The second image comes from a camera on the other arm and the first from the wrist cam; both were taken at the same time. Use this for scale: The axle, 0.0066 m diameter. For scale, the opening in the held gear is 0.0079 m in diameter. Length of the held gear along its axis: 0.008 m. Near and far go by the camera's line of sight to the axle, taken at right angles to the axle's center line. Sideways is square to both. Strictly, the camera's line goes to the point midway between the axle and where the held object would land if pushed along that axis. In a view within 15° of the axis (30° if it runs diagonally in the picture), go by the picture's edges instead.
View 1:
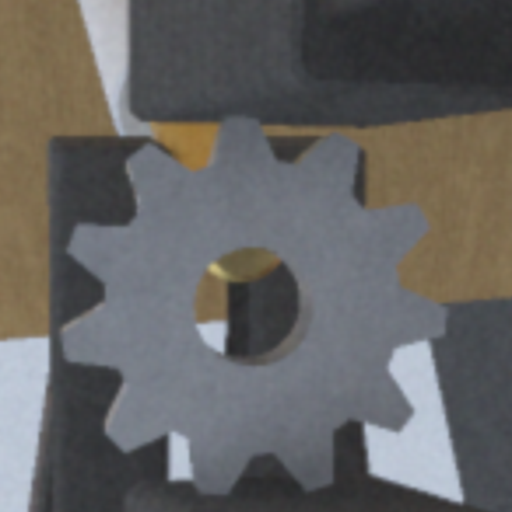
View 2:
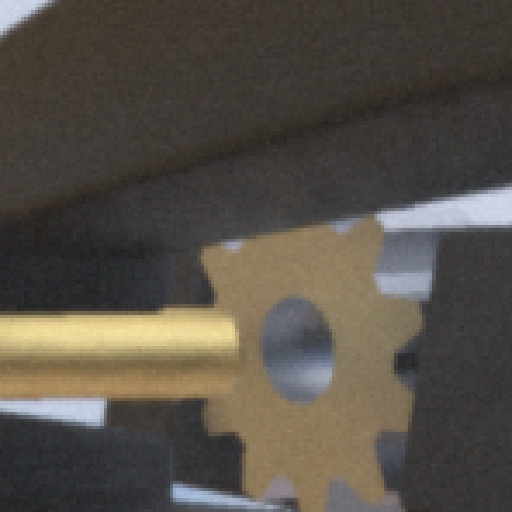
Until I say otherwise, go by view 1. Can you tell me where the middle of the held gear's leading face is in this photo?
(244, 301)
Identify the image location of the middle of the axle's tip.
(243, 240)
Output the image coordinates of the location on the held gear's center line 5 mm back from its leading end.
(250, 304)
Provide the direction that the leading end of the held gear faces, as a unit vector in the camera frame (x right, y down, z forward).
[-0.05, 0.00, 1.00]
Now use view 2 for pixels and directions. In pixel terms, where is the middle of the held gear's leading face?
(296, 350)
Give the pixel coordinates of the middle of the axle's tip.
(228, 353)
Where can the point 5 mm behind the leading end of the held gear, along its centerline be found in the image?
(350, 345)
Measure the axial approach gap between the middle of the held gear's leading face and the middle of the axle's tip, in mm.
3.7 mm
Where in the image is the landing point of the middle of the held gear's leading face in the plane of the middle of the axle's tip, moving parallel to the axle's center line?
(248, 350)
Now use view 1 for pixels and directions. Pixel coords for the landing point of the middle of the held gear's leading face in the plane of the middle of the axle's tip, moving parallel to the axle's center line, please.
(237, 286)
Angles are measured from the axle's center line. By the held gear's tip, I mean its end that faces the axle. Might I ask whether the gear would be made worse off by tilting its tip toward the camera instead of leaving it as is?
No
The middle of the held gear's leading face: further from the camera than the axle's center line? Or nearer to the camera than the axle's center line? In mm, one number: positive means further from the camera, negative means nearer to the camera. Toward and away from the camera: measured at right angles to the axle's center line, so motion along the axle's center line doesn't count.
+3.0
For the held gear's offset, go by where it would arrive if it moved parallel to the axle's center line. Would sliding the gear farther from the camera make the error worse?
Yes
